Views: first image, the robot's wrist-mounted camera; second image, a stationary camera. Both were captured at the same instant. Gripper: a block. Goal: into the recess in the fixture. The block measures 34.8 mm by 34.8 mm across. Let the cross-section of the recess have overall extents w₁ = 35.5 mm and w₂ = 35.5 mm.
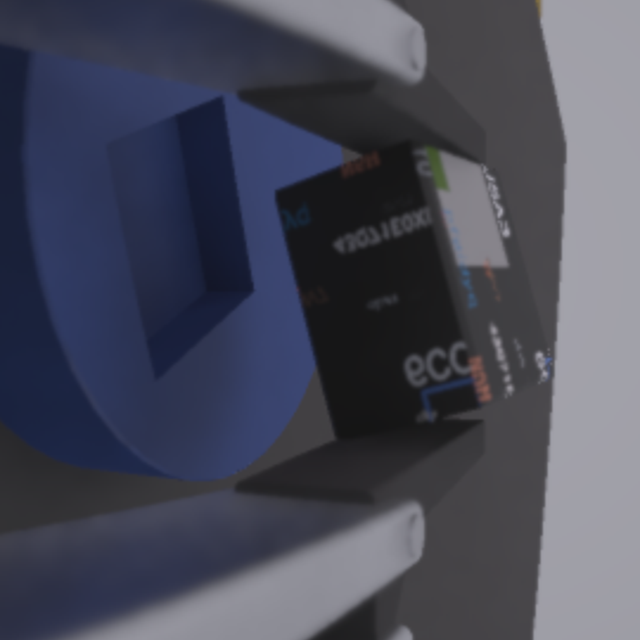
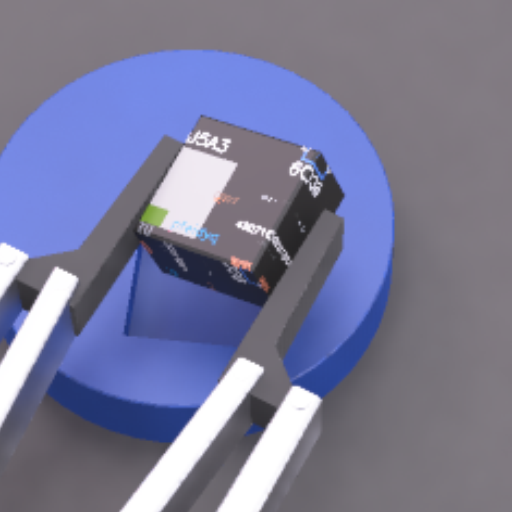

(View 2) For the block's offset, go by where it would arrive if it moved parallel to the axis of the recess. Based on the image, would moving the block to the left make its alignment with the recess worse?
No
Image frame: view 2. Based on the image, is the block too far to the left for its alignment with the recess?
No
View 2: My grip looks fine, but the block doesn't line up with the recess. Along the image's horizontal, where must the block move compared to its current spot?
To the left of it.
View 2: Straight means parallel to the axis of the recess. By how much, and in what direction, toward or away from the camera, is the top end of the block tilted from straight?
3° away from the camera
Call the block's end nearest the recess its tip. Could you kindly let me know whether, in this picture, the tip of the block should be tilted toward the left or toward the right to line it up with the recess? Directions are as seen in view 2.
The tip should be tilted toward the left.
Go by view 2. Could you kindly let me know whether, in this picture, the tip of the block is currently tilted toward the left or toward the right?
The tip is tilted toward the right.
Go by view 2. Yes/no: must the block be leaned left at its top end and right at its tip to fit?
no
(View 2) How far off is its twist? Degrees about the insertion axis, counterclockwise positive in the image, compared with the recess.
-22
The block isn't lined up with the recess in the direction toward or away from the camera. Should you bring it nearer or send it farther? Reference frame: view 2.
Farther
